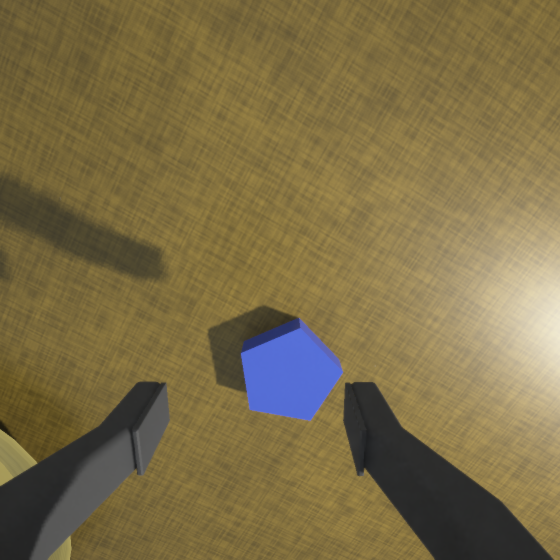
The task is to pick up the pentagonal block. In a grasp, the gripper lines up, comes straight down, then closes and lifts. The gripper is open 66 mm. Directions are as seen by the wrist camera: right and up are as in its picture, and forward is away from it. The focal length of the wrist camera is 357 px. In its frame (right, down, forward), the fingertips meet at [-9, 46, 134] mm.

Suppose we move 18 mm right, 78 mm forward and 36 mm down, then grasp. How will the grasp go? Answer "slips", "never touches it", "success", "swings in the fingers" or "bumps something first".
slips

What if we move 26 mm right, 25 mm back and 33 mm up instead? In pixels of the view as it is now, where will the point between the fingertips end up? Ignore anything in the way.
[335, 321]

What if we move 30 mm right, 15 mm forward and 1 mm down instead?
[330, 390]
